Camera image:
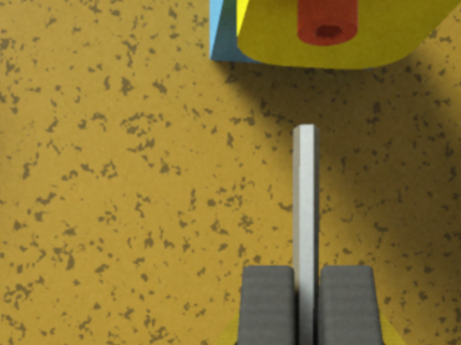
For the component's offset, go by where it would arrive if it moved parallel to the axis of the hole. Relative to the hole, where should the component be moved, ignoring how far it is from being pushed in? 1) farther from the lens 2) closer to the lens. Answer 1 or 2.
1
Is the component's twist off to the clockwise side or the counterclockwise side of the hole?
counterclockwise
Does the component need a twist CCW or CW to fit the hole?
It needs a 12° twist CW.
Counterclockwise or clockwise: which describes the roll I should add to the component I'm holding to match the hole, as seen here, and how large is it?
Clockwise, 12°.
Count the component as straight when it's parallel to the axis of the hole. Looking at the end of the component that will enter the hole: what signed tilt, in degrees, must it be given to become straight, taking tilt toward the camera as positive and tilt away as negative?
3°
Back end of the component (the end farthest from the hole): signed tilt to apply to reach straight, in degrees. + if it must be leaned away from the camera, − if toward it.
3°
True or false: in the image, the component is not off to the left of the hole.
False
